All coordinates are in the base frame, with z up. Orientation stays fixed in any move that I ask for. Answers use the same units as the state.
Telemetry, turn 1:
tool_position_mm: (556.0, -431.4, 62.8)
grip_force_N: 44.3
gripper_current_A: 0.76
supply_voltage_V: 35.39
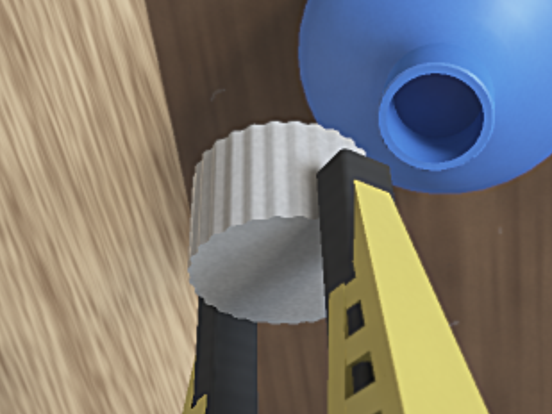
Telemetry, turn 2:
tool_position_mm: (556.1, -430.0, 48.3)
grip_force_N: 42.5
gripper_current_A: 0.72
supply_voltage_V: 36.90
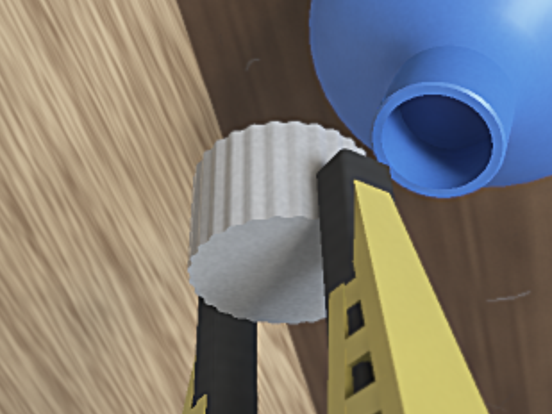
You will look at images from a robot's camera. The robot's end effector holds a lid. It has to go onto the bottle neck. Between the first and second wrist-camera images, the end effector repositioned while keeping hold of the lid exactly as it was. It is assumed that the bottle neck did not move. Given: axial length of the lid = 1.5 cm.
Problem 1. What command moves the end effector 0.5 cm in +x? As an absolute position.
(561.1, -430.0, 48.3)
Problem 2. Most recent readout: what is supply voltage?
36.90 V
